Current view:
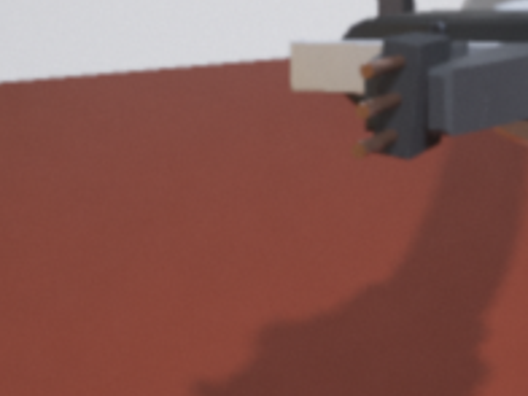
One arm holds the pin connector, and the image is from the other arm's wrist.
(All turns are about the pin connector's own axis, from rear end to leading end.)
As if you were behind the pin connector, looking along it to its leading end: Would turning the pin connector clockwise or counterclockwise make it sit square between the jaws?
Clockwise
